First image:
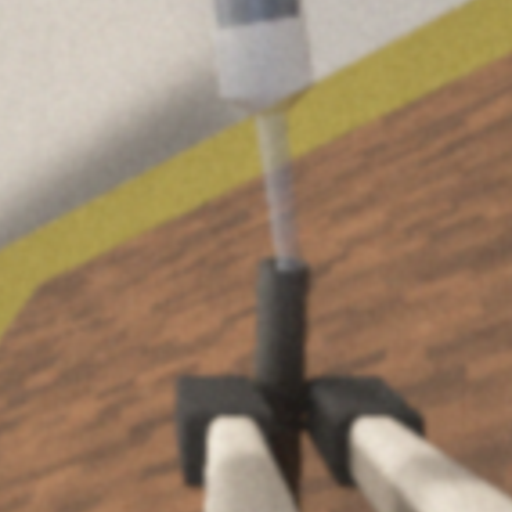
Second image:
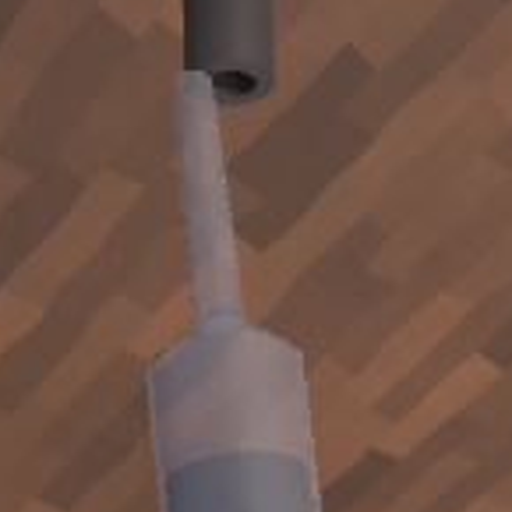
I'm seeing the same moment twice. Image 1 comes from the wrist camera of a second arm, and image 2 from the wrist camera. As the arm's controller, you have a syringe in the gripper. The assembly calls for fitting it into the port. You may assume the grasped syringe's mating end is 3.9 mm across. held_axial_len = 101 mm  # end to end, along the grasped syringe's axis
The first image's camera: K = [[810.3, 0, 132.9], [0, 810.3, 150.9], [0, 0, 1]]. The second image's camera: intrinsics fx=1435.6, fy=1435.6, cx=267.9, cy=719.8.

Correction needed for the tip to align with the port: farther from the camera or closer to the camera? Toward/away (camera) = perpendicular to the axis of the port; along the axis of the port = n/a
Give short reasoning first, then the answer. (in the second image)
The second image: tip at (191, 83), port at (230, 84)
The first image: tip at (290, 266), port at (283, 262)
Let g be the gap along the axis, d the offset away from the second image's camera, and s the offset to the right in the second image
s ≈ -3.0 mm
In the second image it looks -0.1 mm out along the axis: 0.89 g + 0.45 d + 0.01 s = -0.1
In the first image it looks 0.9 mm across the axis (right is positive): 0.81 d - 0.58 s = 0.9
Solving: g = 0.4 mm, d = -1.0 mm
=> Farther
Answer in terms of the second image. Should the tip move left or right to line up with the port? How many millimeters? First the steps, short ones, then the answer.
Tip at (191, 83), port at (230, 84)
Gap along the axis ≈ 0.4 mm
Pushed straight in, it lands at (191, 78)
Its miss has a component of 38.6 px left
Scale that way ≈ 13.02 px/mm
Offset = 38.6 / 13.02 = 3.0 mm
=> Right, 3.0 mm
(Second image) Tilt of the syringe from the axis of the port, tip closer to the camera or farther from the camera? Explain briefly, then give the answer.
If it were straight, the syringe would be seen about 63° from end-on
It's seen about 55° from end-on
Its rear end leans 63 - 55 = 8° closer to the camera, so its tip points farther from the camera
=> Farther
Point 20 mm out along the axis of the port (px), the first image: (288, 115)
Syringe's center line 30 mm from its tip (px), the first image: (260, 37)
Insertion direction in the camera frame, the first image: [-0.01, 0.99, 0.15]
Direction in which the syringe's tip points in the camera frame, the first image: [0.15, 0.98, 0.13]
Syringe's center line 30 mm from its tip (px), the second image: (234, 453)
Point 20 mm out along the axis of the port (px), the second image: (238, 339)
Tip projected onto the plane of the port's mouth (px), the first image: (290, 269)
